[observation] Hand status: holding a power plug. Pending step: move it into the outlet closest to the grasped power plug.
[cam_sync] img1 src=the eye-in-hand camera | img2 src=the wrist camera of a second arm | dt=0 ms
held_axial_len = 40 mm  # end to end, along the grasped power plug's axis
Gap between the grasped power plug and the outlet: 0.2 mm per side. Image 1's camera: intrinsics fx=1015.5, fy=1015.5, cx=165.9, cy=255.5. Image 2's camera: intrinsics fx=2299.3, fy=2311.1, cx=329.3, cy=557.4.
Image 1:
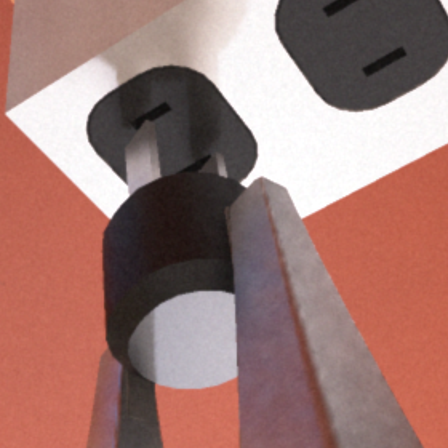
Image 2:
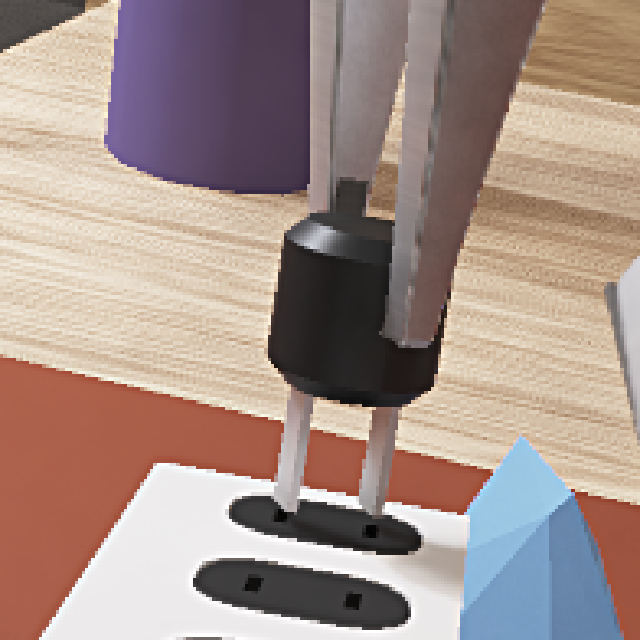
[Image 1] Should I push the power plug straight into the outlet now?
No. Twist the power plug 23.7° clockwise, as seen from its back end. Then guide it straight in.
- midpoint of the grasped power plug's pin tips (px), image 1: (174, 150)
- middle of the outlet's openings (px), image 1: (173, 142)
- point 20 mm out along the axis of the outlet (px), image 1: (183, 228)
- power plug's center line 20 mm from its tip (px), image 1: (185, 237)
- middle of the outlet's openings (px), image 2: (325, 523)
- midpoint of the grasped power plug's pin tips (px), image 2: (327, 510)
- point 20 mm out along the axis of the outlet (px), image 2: (348, 384)
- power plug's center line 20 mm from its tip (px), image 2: (349, 371)
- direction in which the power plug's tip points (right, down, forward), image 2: [-0.16, 0.94, 0.29]
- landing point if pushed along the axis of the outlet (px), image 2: (325, 523)
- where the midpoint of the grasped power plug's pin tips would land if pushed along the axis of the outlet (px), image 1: (173, 143)
